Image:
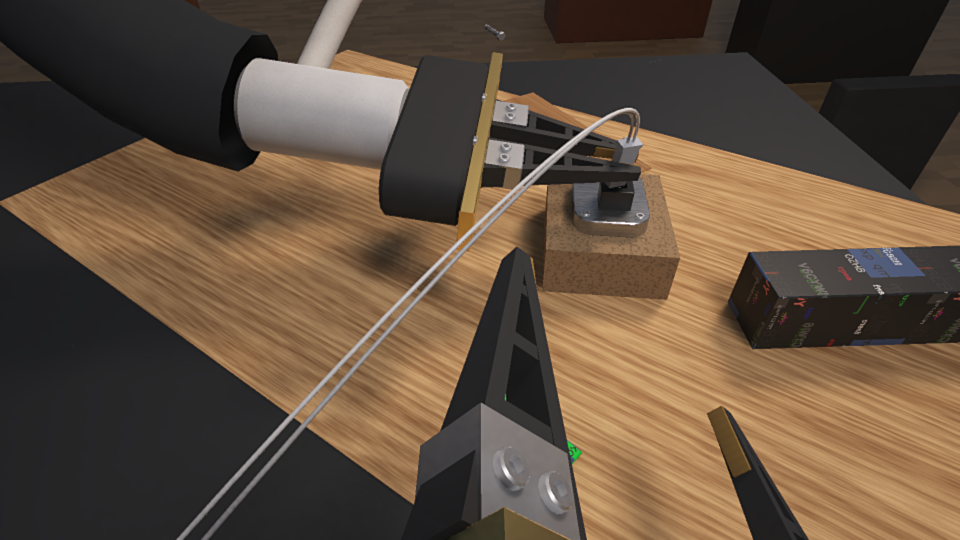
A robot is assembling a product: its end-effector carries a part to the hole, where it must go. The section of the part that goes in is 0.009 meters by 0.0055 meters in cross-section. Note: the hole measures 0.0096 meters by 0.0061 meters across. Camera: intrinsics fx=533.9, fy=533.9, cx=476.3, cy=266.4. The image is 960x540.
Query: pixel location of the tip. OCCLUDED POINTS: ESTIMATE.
(614, 183)
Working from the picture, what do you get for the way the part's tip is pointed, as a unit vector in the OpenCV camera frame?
[-0.09, 0.63, 0.77]
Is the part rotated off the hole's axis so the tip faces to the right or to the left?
Left
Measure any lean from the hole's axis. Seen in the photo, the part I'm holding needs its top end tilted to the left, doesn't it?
Yes
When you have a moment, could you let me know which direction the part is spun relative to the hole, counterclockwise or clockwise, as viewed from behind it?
Counterclockwise
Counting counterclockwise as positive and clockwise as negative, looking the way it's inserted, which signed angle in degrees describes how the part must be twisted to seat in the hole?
-27.0°
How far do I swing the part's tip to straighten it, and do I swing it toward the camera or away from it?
6.4°, toward the camera
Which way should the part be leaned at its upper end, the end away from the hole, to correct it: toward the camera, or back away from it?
Back away from it
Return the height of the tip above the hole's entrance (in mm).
0.8
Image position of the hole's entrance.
(617, 184)
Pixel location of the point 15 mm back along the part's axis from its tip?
(623, 159)
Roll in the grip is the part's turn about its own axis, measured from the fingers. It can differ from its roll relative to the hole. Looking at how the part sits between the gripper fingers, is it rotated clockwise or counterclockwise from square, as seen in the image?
Counterclockwise
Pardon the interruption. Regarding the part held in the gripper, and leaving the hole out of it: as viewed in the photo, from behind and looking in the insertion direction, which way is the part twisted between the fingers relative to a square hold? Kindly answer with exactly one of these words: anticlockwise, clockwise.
anticlockwise
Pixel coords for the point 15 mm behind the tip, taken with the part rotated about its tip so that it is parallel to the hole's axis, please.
(619, 156)
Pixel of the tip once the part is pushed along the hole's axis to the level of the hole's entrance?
(614, 184)
